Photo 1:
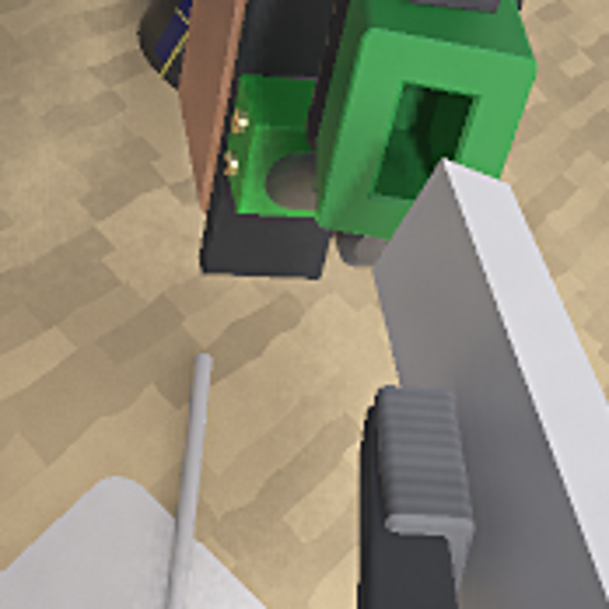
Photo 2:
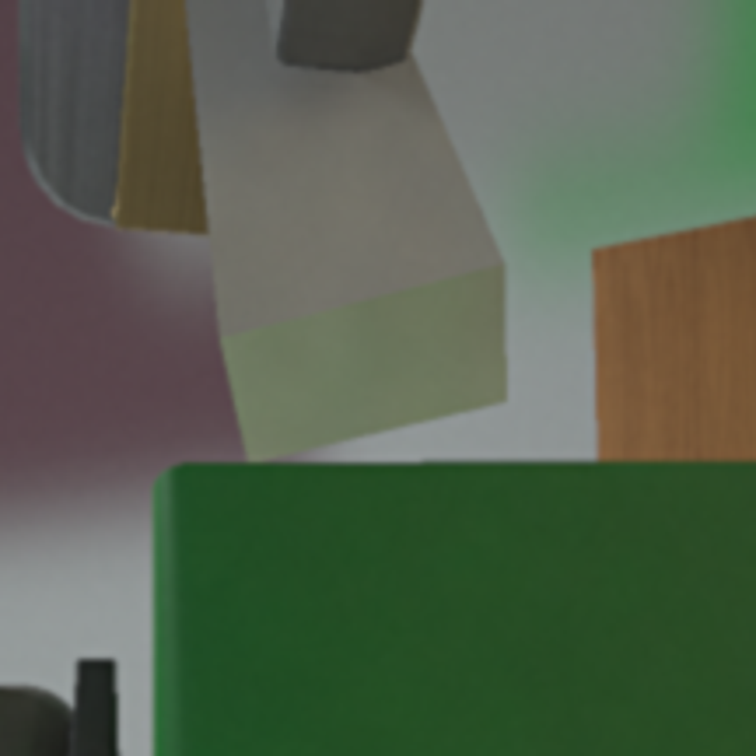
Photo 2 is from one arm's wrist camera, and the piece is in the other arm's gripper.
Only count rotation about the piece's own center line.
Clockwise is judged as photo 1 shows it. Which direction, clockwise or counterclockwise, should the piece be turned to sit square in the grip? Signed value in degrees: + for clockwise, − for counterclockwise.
-21
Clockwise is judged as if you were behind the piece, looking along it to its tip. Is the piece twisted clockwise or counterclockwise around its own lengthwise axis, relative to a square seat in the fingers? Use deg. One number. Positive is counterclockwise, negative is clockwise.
-21
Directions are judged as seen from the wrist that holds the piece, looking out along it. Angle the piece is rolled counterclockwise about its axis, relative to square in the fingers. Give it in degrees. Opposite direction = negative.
-21
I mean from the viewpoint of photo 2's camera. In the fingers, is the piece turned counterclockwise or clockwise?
Counterclockwise
